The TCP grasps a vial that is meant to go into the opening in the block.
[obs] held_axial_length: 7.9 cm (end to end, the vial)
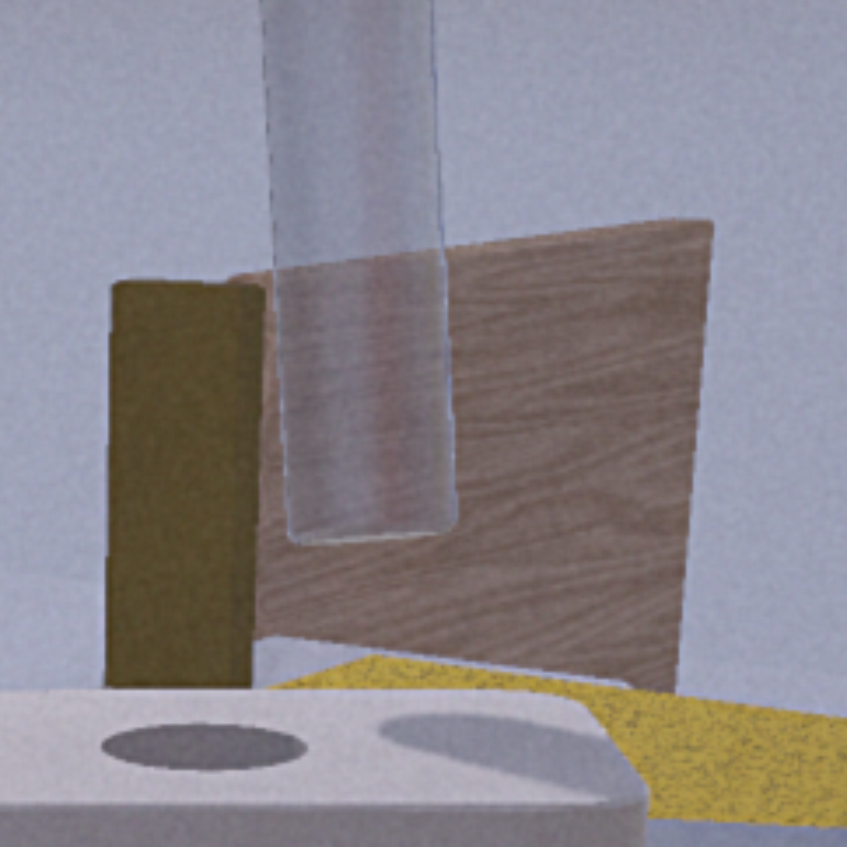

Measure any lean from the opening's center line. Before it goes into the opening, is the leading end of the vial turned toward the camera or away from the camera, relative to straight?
toward
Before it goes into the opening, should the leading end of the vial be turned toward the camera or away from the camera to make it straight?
away
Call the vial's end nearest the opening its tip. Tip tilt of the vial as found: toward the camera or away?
As found, the tip is tilted 11° toward the camera.
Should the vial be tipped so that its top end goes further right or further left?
right
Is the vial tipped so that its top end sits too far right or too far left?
left
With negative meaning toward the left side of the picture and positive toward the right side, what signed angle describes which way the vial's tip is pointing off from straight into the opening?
+5°
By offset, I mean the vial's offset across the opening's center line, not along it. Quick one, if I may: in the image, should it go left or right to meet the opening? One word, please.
left
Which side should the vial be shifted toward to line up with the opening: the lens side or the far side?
the lens side
